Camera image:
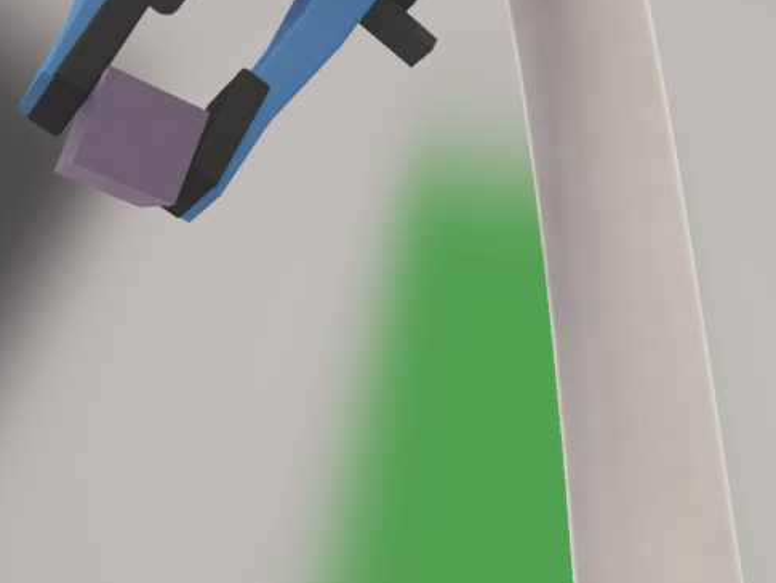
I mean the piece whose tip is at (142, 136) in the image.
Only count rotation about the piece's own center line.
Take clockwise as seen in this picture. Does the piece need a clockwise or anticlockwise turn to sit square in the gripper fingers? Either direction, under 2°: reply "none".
Clockwise
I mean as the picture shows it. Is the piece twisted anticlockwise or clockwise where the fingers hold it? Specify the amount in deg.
Anticlockwise, 12°
